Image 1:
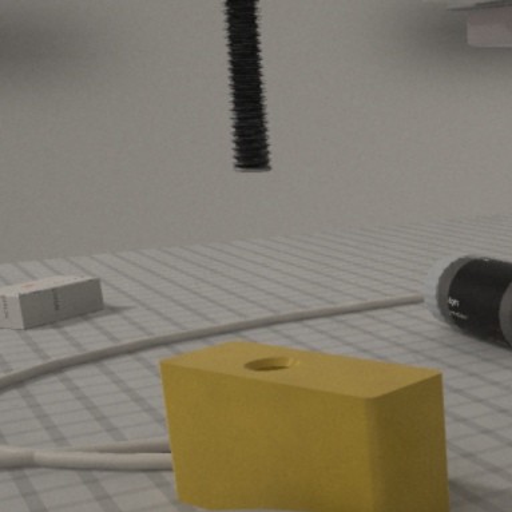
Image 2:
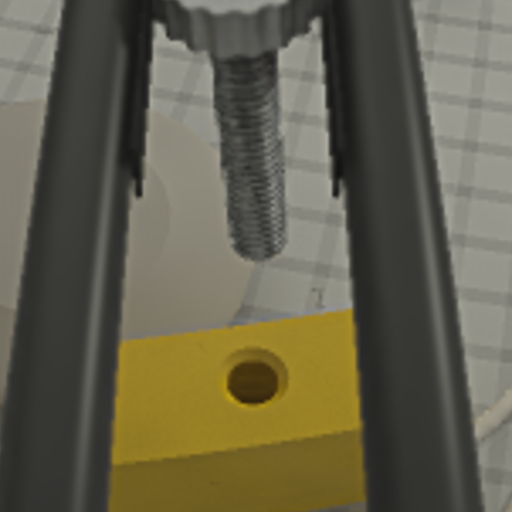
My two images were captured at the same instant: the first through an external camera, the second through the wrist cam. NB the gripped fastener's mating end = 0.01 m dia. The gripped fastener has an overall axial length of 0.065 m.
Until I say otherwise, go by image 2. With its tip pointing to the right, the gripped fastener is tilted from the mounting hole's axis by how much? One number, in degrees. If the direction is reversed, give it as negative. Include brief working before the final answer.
Tip at (258, 239)
50 mm back along its center line: (241, 31)
If it were straight, that would be at (263, 30)
The difference has a component of 21.9 px to the left
At about 7.18 px/mm, that's 21.9 / 7.18 = 3.1 mm
Its top leans asin(3.1 / 50) = 4° that way, so its tip points to the right
Answer: 4

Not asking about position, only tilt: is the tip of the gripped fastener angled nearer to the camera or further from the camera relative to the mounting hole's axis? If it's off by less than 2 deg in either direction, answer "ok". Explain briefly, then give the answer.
Tip at (258, 239)
50 mm back along its center line: (241, 31)
If it were straight, that would be at (263, 30)
The difference has a component of 1.3 px nearer to the camera
At about 5.01 px/mm, that's 1.3 / 5.01 = 0.3 mm
Its top leans asin(0.3 / 50) = 0° that way
Answer: ok

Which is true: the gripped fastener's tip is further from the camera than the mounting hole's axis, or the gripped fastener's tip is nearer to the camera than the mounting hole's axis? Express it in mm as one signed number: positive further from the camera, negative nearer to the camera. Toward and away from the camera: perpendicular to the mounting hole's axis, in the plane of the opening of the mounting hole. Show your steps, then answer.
Image 2: tip at (258, 239), mounting hole at (252, 377)
Image 1: tip at (252, 170), mounting hole at (272, 363)
Let g be the gap along the axis, d the offset away from image 2's camera, and s the offset to the right in image 2
s ≈ 0.5 mm
In image 2 it looks 23.9 mm out along the axis: 0.48 g + 0.88 d = 23.9
In image 1 it looks 49.6 mm out along the axis: 0.97 g - 0.12 d + 0.2 s = 49.6
Solving: g = 51.0 mm, d = -0.6 mm
Answer: -0.6
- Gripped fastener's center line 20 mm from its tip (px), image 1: (246, 88)
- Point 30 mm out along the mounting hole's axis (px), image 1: (260, 252)
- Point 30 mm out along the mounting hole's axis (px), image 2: (254, 301)
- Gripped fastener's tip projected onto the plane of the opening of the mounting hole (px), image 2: (255, 380)
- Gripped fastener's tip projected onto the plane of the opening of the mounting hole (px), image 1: (272, 363)
